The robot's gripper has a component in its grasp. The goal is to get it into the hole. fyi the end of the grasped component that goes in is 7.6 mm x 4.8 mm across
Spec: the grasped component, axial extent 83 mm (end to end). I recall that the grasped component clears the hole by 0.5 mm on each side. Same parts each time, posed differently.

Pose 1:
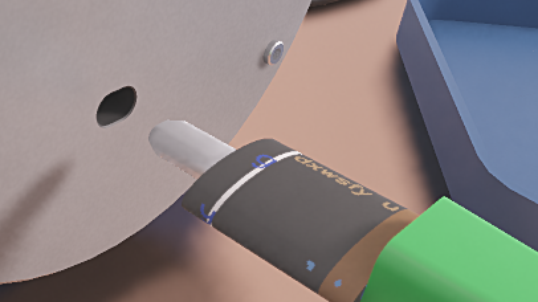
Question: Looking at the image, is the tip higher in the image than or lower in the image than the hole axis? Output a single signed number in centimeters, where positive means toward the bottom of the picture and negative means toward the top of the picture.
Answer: 0.00

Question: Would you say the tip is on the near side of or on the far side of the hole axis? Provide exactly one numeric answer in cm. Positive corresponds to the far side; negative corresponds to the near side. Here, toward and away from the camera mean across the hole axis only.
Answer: 0.00
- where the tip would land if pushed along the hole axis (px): [116, 107]
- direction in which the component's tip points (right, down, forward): [-0.68, -0.50, 0.54]

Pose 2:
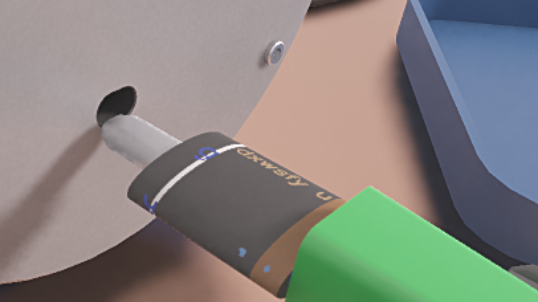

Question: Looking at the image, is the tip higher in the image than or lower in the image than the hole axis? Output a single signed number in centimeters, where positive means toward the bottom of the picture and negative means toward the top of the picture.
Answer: 0.30

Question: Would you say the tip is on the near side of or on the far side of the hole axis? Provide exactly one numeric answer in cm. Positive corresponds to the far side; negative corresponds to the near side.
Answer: -0.05
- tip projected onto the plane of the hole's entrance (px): [106, 122]
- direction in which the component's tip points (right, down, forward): [-0.68, -0.50, 0.54]

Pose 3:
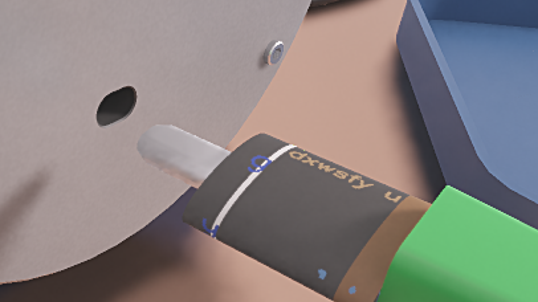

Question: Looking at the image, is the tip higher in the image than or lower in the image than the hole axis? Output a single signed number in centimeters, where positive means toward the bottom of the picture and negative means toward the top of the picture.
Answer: 0.19

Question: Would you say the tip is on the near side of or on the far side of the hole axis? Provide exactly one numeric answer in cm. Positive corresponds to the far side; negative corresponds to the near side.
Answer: -0.32
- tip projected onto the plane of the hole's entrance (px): [100, 111]
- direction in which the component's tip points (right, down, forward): [-0.76, -0.44, 0.48]

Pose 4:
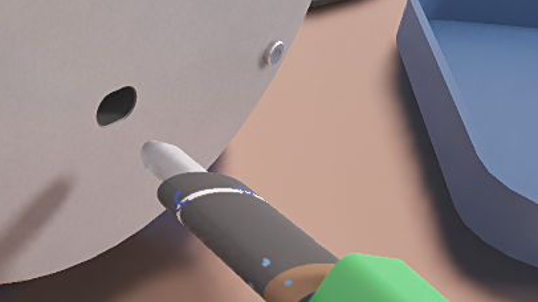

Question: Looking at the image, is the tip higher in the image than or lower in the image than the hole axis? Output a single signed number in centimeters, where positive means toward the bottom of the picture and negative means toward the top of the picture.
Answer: 0.30

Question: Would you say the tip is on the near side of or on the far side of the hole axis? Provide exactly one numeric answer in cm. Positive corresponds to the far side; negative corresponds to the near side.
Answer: 0.26
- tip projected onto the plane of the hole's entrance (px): [116, 127]
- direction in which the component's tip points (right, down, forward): [-0.52, -0.56, 0.64]

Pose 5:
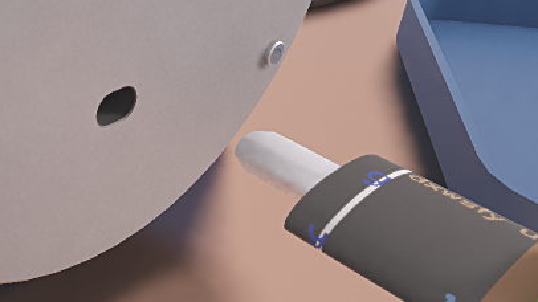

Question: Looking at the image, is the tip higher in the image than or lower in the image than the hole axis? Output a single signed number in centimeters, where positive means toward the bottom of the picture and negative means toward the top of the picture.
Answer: -0.46

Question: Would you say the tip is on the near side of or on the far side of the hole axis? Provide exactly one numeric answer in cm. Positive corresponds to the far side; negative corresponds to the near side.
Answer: -0.31
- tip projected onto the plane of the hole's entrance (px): [120, 75]
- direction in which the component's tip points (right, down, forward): [-0.67, -0.50, 0.55]

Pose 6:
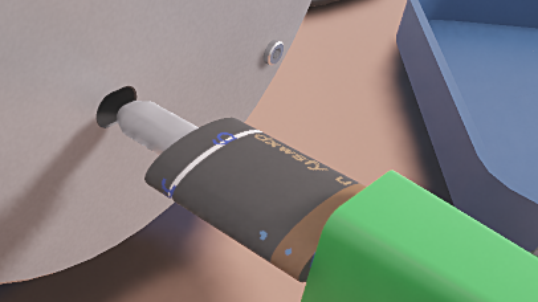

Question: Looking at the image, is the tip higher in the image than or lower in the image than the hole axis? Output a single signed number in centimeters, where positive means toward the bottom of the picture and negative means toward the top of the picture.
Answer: -0.02

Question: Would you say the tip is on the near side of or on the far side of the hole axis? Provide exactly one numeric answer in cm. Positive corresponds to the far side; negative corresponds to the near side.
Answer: -0.02
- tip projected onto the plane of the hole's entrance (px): [116, 105]
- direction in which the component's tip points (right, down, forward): [-0.68, -0.50, 0.54]

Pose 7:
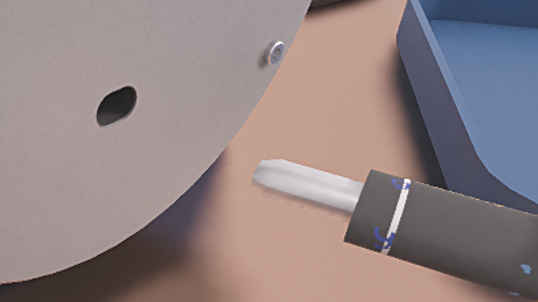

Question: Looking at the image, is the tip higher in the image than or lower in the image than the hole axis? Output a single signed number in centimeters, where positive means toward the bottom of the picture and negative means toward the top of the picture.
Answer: -0.17

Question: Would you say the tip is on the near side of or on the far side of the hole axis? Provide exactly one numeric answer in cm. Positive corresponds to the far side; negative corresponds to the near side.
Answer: 0.07
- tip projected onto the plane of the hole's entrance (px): [124, 99]
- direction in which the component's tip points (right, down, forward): [-0.89, -0.32, 0.33]
